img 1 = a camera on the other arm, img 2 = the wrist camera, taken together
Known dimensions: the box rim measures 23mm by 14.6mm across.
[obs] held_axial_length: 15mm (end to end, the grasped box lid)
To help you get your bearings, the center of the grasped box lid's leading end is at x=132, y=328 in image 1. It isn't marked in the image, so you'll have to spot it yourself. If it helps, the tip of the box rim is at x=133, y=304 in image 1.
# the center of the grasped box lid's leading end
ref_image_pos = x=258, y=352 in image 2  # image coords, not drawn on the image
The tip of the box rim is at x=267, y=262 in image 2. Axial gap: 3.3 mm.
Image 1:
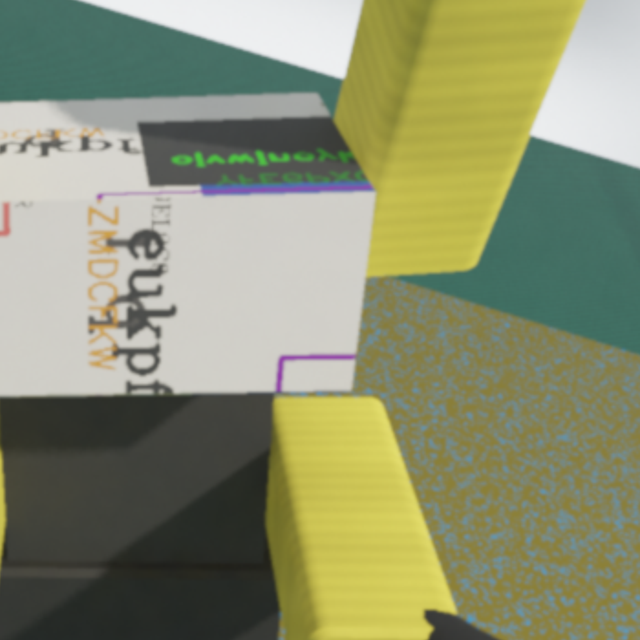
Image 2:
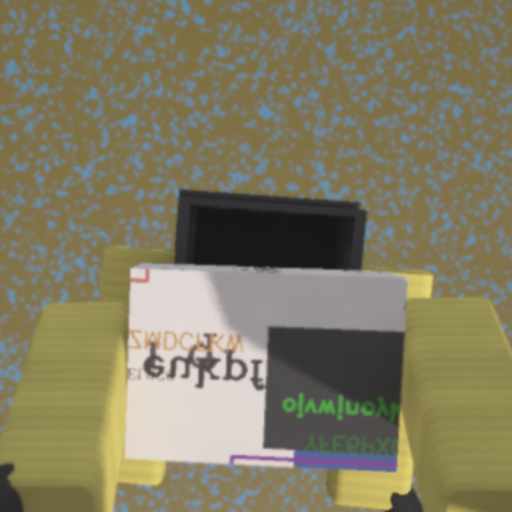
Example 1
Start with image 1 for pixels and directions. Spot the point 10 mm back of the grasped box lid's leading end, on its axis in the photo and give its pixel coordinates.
x=135, y=209

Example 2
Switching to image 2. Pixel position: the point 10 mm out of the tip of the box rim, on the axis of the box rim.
x=269, y=265

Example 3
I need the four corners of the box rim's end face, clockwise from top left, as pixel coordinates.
x=179, y=196, x=367, y=210, x=355, y=328, x=170, y=312

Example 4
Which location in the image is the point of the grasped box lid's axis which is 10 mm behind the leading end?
x=261, y=363

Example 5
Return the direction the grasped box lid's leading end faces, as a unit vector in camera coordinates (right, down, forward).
[0.10, -0.09, 0.99]

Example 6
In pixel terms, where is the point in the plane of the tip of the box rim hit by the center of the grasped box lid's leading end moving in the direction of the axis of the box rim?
x=258, y=349

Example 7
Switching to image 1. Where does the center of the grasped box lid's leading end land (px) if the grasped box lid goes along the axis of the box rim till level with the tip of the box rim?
x=132, y=365

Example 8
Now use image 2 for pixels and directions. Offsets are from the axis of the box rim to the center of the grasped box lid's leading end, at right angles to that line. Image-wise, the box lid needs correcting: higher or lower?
Higher

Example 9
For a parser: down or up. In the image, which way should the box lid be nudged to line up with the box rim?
up

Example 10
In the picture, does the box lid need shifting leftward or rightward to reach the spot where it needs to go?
It needs shifting rightward.

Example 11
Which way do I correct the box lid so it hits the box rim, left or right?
right

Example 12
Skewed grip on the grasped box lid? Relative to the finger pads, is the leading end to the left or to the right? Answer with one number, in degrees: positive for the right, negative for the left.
-1

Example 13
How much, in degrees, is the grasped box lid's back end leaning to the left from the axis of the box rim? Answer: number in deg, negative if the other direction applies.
-1

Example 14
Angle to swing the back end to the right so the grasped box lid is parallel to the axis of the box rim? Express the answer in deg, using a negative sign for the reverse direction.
-1

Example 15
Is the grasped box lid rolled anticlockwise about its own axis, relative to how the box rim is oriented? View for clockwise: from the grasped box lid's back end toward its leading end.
yes

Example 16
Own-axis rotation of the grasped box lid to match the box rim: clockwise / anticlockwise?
clockwise

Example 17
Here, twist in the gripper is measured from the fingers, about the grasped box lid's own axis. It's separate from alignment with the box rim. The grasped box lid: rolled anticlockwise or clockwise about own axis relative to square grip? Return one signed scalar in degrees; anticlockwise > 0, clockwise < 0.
-3

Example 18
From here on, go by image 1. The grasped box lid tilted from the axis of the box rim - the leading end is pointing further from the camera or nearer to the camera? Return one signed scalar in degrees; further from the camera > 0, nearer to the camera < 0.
0
